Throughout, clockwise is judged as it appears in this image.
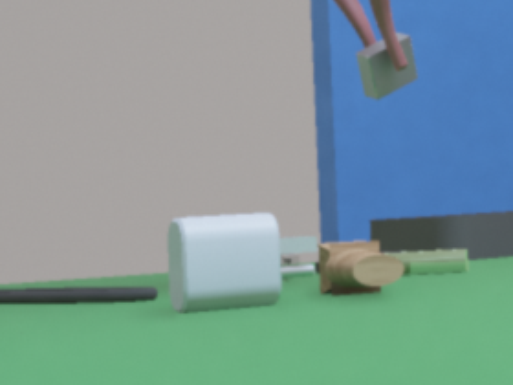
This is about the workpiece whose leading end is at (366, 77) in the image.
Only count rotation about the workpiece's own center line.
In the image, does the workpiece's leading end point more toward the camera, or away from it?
Toward
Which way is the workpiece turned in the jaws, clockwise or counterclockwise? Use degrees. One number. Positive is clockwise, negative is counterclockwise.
18
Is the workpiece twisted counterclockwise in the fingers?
No
